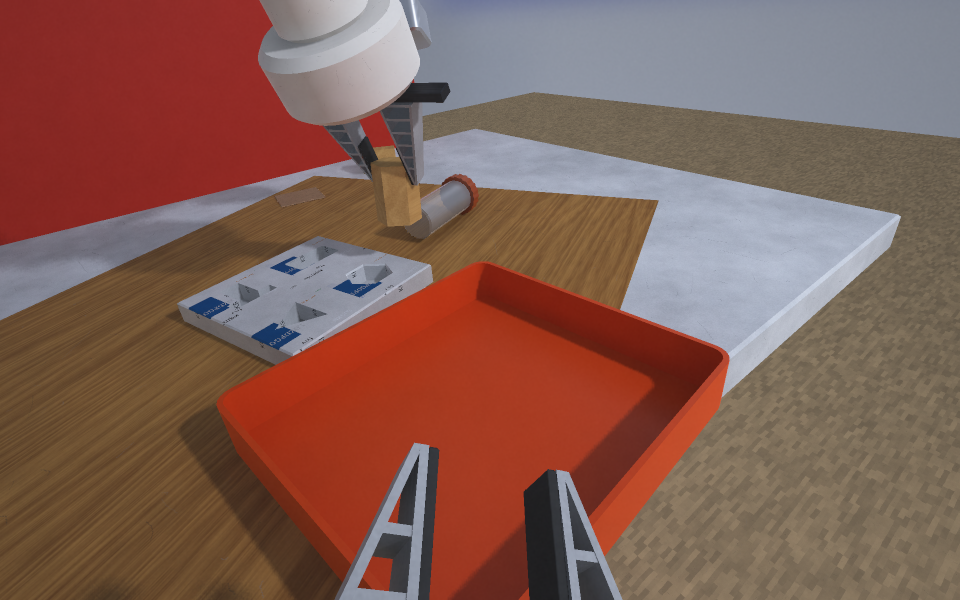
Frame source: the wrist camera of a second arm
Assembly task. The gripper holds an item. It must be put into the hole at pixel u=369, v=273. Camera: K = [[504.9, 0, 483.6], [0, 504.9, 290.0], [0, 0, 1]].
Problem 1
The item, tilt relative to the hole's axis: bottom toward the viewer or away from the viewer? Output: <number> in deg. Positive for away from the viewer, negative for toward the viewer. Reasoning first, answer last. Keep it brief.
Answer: If it were straight, the item would be seen about 69° from end-on
It's seen about 70° from end-on
Its tail end leans 70 - 69 = 1° away from the viewer, so its bottom points toward the viewer
Answer: -1
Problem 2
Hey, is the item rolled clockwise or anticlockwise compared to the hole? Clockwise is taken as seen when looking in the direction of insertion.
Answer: anticlockwise
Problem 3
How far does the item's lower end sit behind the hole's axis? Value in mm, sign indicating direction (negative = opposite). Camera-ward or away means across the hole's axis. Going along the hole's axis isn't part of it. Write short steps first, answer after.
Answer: Bottom at (399, 219), hole at (369, 273)
Gap along the axis ≈ 27.8 mm
Pushed straight in, it lands at (405, 256)
Its miss has a component of 10.7 px away from the viewer
Scale that way ≈ 0.64 px/mm
Offset = 10.7 / 0.64 = 16.7 mm
Answer: 16.7
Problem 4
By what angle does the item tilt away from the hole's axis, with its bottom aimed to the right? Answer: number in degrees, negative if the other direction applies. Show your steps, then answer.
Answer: Bottom at (399, 219)
30 mm back along its center line: (395, 174)
If it were straight, that would be at (392, 175)
The difference has a component of 2.4 px to the right
At about 1.57 px/mm, that's 2.4 / 1.57 = 1.5 mm
Its tail end leans asin(1.5 / 30) = 3° that way, so its bottom points to the left
Answer: -3
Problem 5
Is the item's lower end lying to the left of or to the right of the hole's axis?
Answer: right
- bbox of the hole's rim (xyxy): [347, 264, 390, 283]
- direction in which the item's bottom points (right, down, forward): [0.02, 0.88, 0.47]
